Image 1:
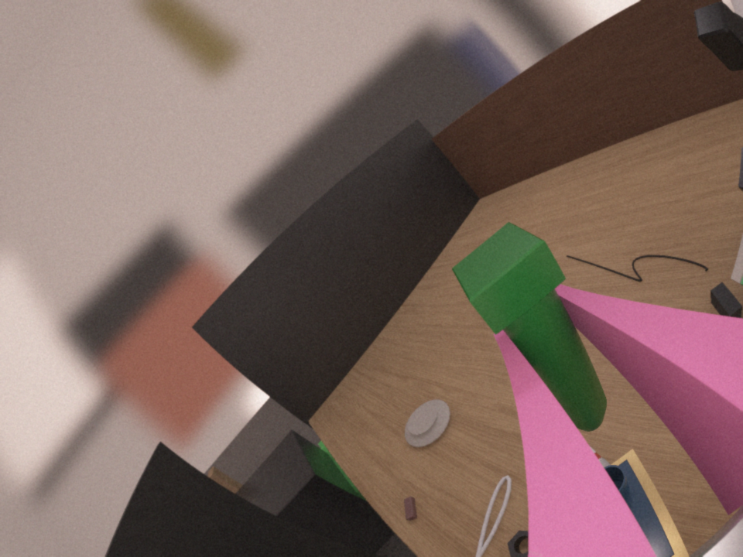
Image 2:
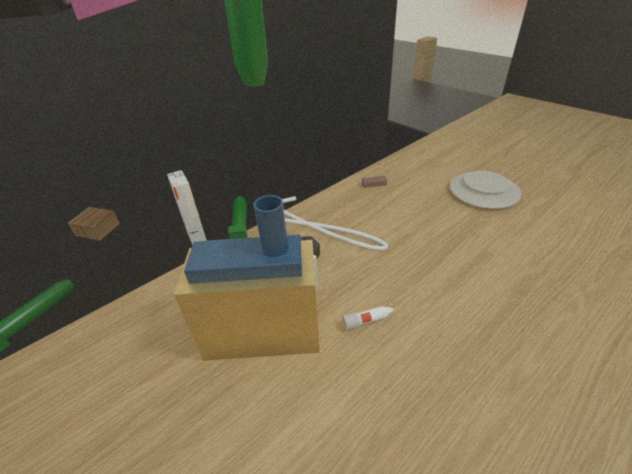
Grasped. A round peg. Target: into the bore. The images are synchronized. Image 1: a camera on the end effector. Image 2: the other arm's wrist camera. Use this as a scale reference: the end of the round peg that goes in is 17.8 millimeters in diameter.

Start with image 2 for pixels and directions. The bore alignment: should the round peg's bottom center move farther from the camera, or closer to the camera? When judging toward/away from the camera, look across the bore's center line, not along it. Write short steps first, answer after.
Image 2: bottom at (254, 83), bore at (268, 203)
Image 1: bottom at (591, 419), bore at (609, 480)
Let g be the gap along the axis, d the offset away from image 2's camera, and s the offset to the right in image 2
s ≈ 2.6 mm
In image 2 it looks 66.6 mm out along the axis: 0.84 g + 0.55 d = 66.6
In image 1 it looks 5.2 mm across the axis (right is positive): -0.99 d - 0.13 s = 5.2
Solving: g = 82.9 mm, d = -5.6 mm
Final answer: Farther
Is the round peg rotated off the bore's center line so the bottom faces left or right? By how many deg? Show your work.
Bottom at (254, 83)
30 mm back along its center line: (245, 21)
If it were straight, that would be at (244, 21)
The difference has a component of 1.0 px right
At about 2.0 px/mm, that's 1.0 / 2.0 = 0.5 mm
Its rear end leans asin(0.5 / 30) = 1° that way, so its bottom points left
Final answer: 1° left
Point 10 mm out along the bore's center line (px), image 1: (607, 476)
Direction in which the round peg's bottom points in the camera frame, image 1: [0.67, 0.70, 0.22]
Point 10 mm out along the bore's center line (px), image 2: (266, 191)
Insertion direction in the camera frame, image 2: [0.05, 0.77, 0.63]
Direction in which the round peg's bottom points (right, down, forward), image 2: [0.03, 0.77, 0.63]
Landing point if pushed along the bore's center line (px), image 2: (272, 207)
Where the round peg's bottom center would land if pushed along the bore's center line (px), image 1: (614, 471)
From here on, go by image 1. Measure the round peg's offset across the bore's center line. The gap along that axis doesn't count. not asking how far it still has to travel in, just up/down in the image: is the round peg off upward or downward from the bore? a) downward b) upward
b
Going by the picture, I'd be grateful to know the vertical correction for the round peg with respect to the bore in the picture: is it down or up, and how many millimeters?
Down, 3.0 mm
